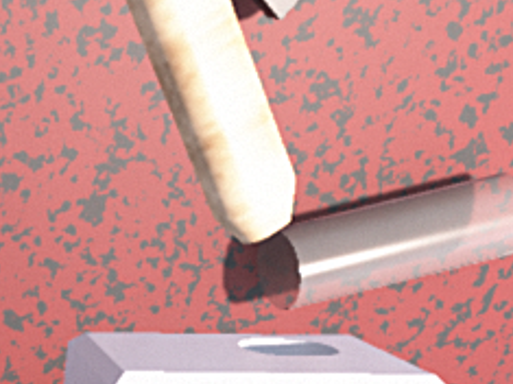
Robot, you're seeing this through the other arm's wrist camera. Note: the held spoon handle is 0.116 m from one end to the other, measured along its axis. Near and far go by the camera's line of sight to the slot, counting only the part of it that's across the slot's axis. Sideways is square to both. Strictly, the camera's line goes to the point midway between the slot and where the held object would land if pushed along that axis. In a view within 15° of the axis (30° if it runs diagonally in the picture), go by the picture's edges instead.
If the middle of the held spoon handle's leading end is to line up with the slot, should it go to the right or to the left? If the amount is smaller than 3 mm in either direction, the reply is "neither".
right

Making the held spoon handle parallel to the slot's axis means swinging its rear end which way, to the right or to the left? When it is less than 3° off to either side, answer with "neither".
right

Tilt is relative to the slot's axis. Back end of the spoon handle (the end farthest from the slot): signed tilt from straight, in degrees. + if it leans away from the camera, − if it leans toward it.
-14°

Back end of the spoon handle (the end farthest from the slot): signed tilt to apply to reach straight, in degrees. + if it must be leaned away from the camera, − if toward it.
14°

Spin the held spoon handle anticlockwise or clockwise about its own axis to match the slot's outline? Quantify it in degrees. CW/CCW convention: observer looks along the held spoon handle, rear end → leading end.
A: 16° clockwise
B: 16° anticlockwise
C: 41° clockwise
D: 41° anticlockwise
A

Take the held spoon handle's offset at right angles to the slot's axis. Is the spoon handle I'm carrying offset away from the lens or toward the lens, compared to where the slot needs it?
It's offset away from the lens.

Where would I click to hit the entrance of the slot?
(288, 347)

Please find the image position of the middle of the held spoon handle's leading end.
(265, 230)

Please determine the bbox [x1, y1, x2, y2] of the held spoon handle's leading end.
[242, 217, 290, 243]

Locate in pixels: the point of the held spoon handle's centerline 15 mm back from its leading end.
(218, 108)

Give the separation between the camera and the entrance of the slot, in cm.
11.9 cm

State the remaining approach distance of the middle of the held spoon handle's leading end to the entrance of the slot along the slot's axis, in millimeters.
13 mm

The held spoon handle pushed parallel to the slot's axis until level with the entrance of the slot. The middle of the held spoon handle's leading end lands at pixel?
(246, 337)

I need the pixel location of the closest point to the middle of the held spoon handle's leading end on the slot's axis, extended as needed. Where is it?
(310, 236)
